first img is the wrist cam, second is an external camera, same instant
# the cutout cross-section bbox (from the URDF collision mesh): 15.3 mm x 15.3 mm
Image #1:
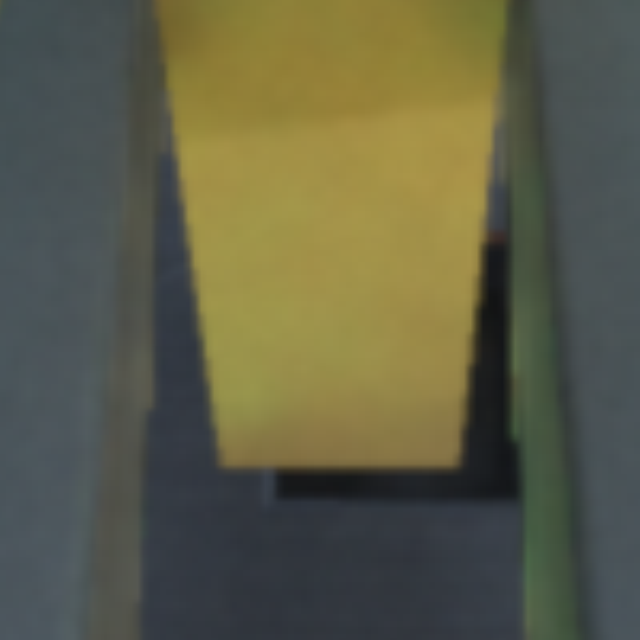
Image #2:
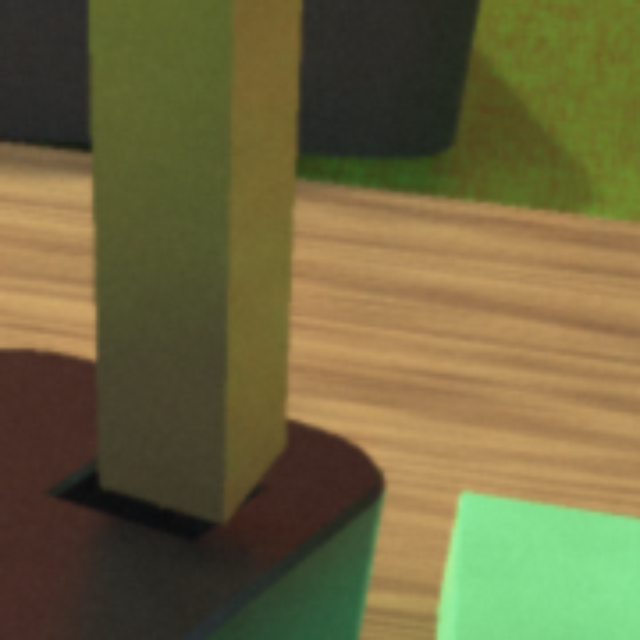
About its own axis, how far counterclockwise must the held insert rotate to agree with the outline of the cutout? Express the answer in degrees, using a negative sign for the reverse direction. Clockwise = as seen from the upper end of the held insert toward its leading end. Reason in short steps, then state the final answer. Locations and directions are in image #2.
Across its leading end, its midline runs from (136, 453) to (249, 488)
Matched to the cutout, that would run from (137, 453) to (248, 488)
So it's rolled about 1° counterclockwise
Final answer: -1
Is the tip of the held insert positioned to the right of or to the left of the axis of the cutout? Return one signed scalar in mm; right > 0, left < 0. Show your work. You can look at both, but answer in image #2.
Leading end at (192, 470), cutout at (155, 490)
Gap along the axis ≈ 3.5 mm
Pushed straight in, it lands at (187, 503)
Its miss has a component of 33.5 px right
Scale that way ≈ 10.22 px/mm
Offset = 33.5 / 10.22 = 3.3 mm
Final answer: 3.3
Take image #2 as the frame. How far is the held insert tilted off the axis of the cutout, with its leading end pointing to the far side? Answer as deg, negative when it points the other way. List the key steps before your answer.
If it were straight, the held insert would be seen about 67° from end-on
It's seen about 52° from end-on
Its upper end leans 67 - 52 = 15° to the near side, so its leading end points to the far side
Final answer: 15
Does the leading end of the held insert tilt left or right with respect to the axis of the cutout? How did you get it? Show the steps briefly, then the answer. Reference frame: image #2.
Leading end at (192, 470)
30 mm back along its center line: (194, 205)
If it were straight, that would be at (235, 169)
The difference has a component of 35.1 px left
At about 11.05 px/mm, that's 35.1 / 11.05 = 3.2 mm
Its upper end leans asin(3.2 / 30) = 6° that way, so its leading end points right
Final answer: right
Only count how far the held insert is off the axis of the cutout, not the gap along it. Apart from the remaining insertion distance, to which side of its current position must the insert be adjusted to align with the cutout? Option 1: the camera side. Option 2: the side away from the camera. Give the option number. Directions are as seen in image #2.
2
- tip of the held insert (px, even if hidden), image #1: (339, 356)
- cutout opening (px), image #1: (405, 370)
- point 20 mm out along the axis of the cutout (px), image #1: (413, 357)
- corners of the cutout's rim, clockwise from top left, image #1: (277, 238), (535, 242), (534, 503), (273, 499)
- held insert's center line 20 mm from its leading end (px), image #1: (337, 232)
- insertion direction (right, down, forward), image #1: [0.00, 0.15, 0.99]
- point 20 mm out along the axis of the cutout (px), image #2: (181, 296)
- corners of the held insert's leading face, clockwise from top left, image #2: (165, 419), (276, 453), (221, 524), (107, 488)
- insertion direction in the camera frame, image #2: [-0.08, 0.85, 0.53]
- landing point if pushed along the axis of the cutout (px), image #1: (339, 358)
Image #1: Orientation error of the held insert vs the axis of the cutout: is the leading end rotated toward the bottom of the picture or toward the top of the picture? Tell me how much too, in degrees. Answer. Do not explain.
down, 16°
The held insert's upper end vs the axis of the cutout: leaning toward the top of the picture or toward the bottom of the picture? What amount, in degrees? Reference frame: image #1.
up, 16°
